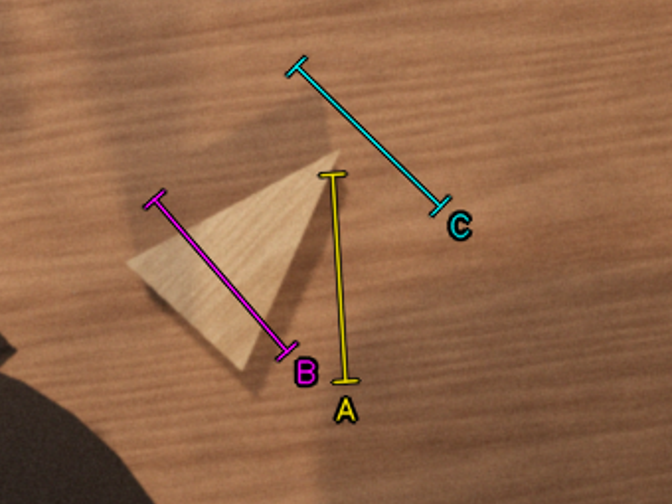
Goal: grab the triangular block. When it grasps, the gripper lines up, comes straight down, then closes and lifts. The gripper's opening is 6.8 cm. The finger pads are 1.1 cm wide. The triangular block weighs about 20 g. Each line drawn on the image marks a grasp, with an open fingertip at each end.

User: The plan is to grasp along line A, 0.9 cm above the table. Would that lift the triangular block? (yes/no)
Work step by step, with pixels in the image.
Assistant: Open fingertips: [332, 174] and [345, 381]
Way in: a finger hits the triangular block at [332, 167].
Answer: no
